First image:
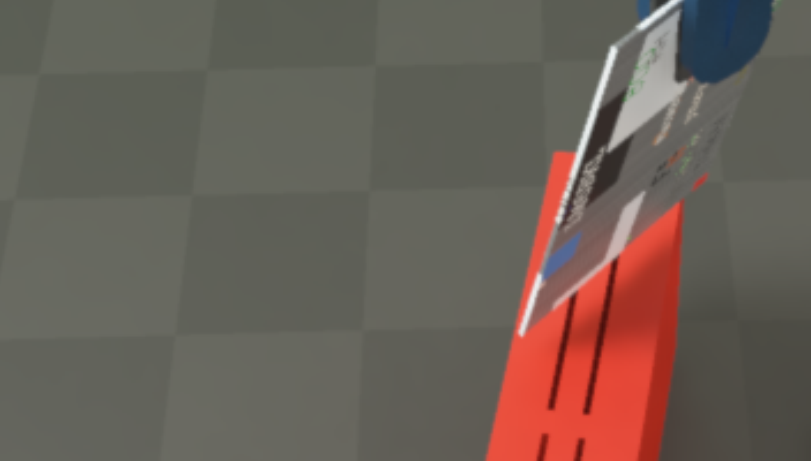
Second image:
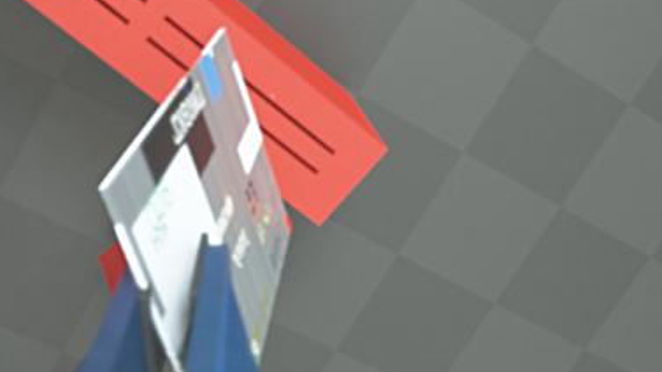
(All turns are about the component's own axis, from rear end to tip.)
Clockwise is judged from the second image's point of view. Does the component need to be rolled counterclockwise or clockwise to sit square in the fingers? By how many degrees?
14° clockwise
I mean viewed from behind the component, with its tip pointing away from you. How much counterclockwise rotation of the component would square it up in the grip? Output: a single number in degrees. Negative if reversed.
-14
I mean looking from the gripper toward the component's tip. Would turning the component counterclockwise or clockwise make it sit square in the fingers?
clockwise
